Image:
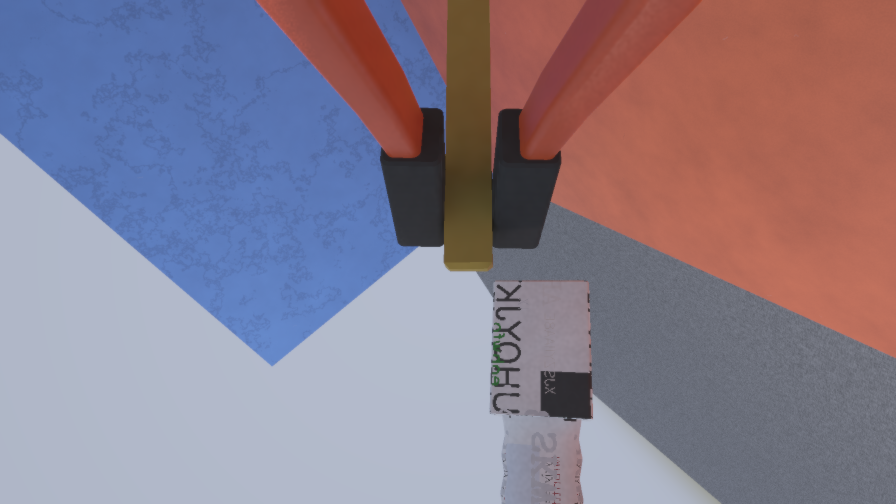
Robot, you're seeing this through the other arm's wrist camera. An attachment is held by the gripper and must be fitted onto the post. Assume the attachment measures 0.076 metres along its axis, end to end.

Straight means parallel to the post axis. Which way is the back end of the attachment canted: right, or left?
It's canted left.
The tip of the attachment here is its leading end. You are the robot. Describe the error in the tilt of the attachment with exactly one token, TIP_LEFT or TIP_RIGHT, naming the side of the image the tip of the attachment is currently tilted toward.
TIP_RIGHT
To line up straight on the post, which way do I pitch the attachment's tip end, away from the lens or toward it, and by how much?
Toward the lens, 4°
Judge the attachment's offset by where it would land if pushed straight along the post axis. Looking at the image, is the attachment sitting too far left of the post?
No
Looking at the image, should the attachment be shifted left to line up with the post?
Yes
